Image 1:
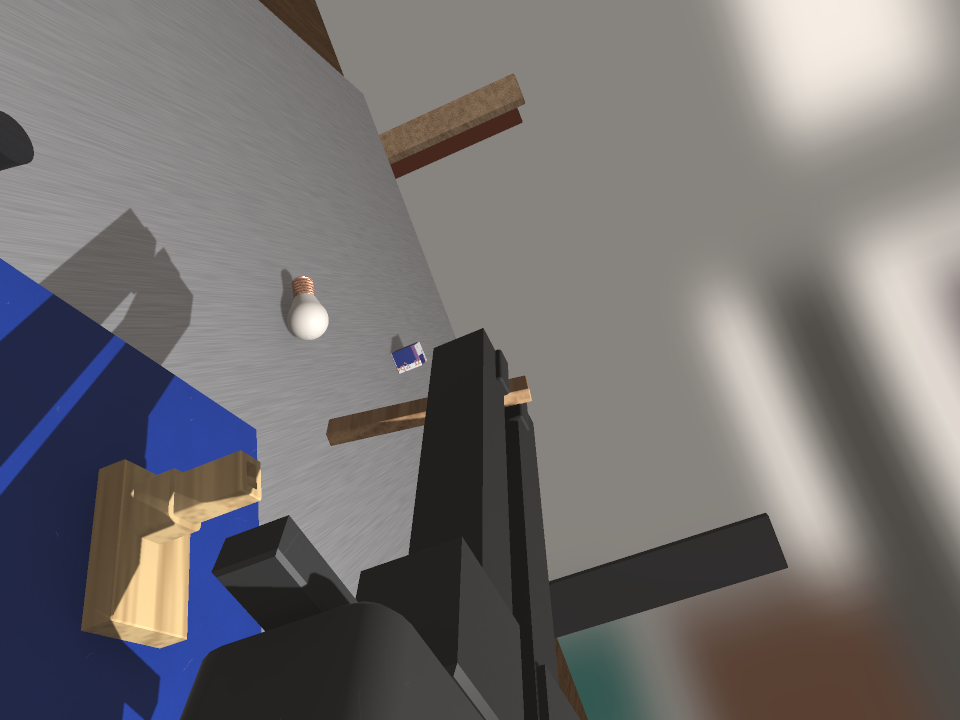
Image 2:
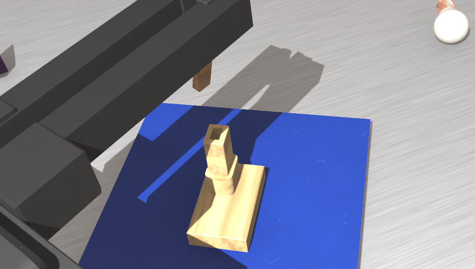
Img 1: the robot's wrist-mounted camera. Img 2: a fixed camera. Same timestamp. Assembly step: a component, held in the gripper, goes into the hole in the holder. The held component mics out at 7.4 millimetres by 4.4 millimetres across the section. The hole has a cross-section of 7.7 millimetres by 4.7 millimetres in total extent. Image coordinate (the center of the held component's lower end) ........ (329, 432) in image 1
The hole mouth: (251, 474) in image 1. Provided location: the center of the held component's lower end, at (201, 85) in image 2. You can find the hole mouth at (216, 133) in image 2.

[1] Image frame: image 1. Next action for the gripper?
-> Swing the component's tail end 8° toward the top of the picture and 9° nearer to the camera, pivoting on its tip. Roll it 27° anticlockwise, as seen from its tail end. Shift the component 3.4 mm toward the bottom of the picture and 2.3 mm further from the camera. Then guide it straight in.
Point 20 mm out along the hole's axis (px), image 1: (312, 452)
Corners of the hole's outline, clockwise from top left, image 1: (246, 460), (256, 465), (256, 489), (246, 484)
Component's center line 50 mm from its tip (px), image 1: (504, 393)
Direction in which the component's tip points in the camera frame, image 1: [-0.97, 0.22, 0.04]
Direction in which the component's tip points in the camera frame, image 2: [-0.09, 0.65, 0.76]
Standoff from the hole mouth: 27.9 mm
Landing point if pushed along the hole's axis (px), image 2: (209, 130)
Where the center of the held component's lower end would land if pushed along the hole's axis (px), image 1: (243, 465)
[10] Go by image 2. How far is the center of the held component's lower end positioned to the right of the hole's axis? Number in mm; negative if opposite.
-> -3.0
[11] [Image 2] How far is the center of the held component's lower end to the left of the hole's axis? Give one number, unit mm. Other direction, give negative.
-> 3.0
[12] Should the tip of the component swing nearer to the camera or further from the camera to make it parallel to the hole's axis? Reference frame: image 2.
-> Nearer
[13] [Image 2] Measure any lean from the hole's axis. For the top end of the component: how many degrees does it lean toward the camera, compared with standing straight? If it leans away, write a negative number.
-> +6°
